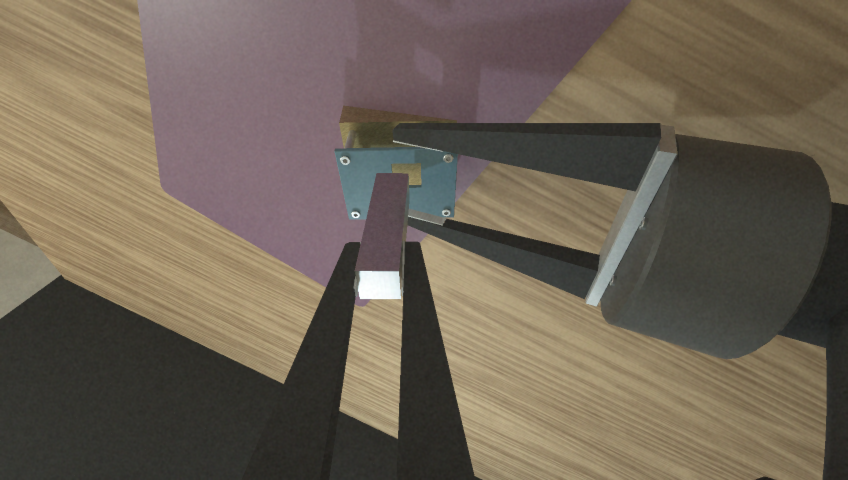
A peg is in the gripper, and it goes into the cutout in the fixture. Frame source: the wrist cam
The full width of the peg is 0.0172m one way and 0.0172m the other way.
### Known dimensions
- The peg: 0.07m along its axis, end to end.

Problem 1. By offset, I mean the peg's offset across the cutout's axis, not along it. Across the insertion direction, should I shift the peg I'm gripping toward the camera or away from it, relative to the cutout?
I should shift it away from the camera.
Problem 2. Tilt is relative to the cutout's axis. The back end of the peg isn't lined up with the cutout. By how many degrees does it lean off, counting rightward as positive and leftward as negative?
-2°
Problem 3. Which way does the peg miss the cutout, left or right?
left
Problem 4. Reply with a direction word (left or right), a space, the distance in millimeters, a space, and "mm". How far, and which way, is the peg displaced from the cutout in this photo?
left 7.2 mm
